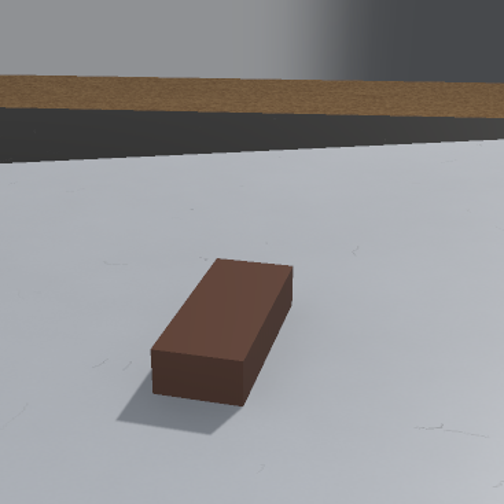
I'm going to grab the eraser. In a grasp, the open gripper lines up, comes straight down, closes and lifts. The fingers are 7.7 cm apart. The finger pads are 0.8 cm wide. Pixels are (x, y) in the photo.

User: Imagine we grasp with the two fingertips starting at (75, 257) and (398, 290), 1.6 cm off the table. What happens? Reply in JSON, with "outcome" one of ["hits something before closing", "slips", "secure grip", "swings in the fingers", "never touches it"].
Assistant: {"outcome": "never touches it"}
